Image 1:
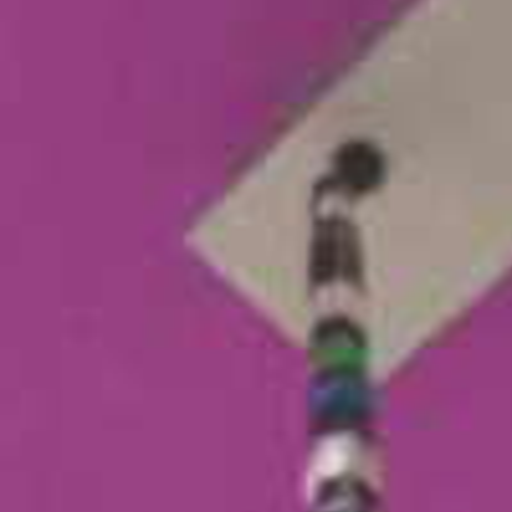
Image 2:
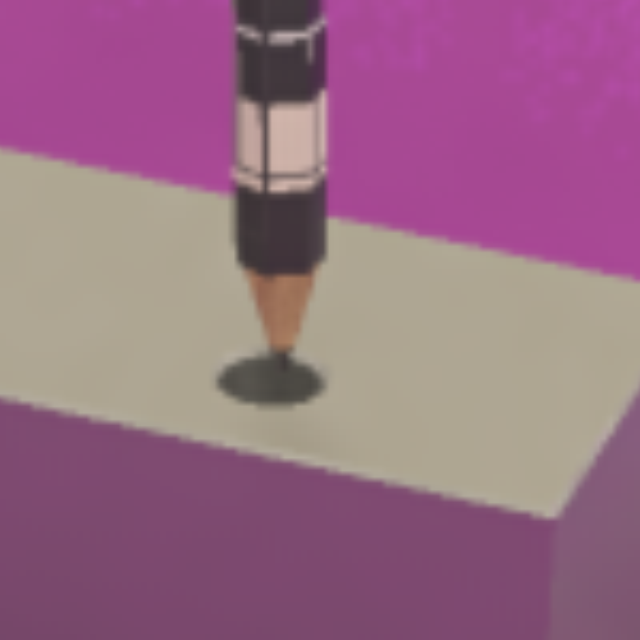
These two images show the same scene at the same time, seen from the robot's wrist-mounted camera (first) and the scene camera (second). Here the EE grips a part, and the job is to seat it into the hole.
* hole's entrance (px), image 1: [358, 169]
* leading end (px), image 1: [331, 170]
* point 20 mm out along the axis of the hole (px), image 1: [342, 224]
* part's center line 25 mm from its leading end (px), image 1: [334, 243]
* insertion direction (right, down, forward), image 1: [0.13, -0.54, 0.83]
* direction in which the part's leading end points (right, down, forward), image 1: [0.00, -0.55, 0.84]
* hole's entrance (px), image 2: [270, 375]
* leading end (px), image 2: [282, 370]
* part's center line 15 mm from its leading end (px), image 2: [280, 189]
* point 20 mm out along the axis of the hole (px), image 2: [279, 148]
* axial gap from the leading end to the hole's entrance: 2.5 mm
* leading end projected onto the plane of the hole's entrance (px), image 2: [281, 398]
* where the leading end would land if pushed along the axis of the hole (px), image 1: [333, 164]

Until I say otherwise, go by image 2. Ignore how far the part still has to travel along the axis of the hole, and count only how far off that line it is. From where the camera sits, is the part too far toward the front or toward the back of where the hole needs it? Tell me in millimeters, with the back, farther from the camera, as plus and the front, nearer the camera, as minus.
-3.4 mm

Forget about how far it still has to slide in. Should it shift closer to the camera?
No

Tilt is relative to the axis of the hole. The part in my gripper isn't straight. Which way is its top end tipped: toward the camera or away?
Away from the camera.

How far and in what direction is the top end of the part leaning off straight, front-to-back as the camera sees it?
7° away from the camera
